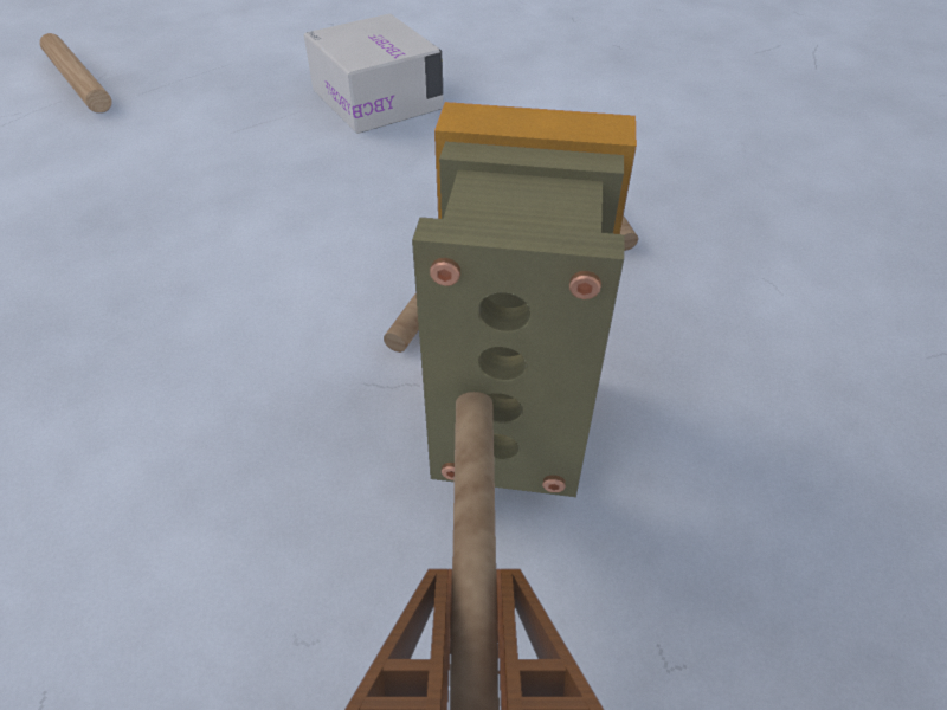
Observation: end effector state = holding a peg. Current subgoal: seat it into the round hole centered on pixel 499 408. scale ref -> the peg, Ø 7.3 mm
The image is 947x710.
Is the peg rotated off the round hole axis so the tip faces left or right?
left

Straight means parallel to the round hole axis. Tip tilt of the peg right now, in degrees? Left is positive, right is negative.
+8°

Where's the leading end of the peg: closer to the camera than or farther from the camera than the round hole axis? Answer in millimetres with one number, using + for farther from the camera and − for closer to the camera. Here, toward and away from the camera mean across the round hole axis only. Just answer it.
-2.7

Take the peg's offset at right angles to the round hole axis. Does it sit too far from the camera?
No.

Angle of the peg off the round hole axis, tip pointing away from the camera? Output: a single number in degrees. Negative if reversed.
-1
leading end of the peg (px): [474, 403]
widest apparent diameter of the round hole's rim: 45 px
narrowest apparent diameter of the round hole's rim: 28 px
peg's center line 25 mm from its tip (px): [474, 517]
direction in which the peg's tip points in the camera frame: [0.00, -0.75, 0.66]
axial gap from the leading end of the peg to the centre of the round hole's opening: 1.9 mm
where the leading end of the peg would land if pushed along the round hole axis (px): [475, 395]
